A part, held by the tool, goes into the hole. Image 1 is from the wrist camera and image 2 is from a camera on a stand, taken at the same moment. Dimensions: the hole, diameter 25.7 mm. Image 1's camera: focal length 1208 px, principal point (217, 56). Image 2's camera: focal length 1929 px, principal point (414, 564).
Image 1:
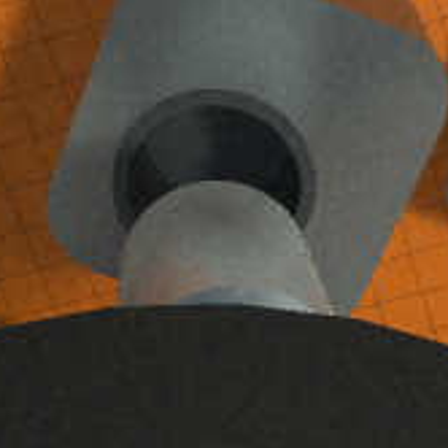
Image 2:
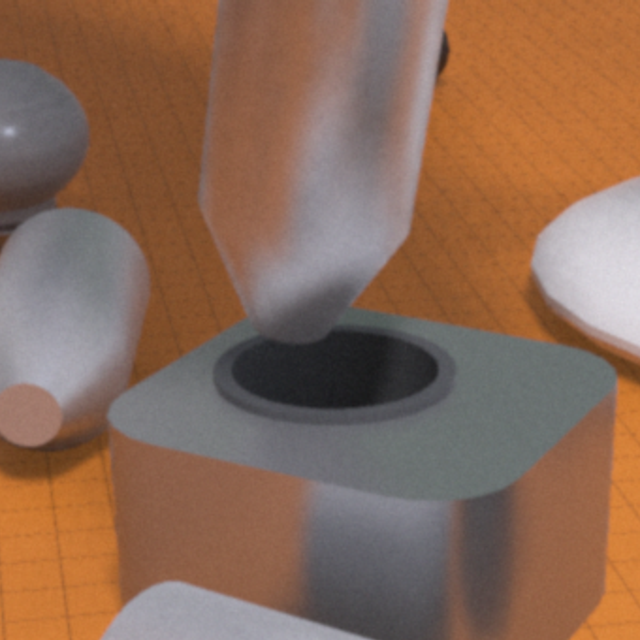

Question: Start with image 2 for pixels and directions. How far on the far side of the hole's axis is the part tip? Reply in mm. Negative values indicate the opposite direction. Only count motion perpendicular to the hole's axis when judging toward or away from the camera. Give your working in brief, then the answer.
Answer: Image 2: tip at (289, 324), hole at (335, 368)
Image 1: tip at (210, 238), hole at (213, 187)
Let g be the gap along the axis, d the offset away from image 2's camera, and s the offset to the right in image 2
s ≈ -5.5 mm
In image 2 it looks 5.3 mm out along the axis: 0.93 g + 0.38 d = 5.3
In image 1 it looks 0.2 mm across the axis (right is positive): -0.97 d - 0.23 s = 0.2
Solving: g = 5.3 mm, d = 1.1 mm
Final answer: 1.1
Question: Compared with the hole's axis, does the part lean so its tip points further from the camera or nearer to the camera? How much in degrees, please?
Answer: 6° further
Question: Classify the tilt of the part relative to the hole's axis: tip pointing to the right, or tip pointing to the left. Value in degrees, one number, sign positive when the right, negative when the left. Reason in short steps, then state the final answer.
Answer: Tip at (289, 324)
30 mm back along its center line: (321, 90)
If it were straight, that would be at (283, 79)
The difference has a component of 37.4 px to the right
At about 8.75 px/mm, that's 37.4 / 8.75 = 4.3 mm
Its rear end leans asin(4.3 / 30) = 8° that way, so its tip points to the left
Final answer: -8
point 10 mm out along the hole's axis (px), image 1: (210, 217)
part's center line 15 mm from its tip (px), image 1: (215, 273)
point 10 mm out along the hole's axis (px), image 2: (334, 290)
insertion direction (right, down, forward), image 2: [-0.01, 0.88, 0.47]
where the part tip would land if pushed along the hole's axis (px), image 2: (290, 365)
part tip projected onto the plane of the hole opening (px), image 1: (211, 222)
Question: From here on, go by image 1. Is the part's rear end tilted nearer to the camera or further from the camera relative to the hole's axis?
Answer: nearer
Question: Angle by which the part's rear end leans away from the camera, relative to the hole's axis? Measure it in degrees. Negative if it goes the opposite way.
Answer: -9
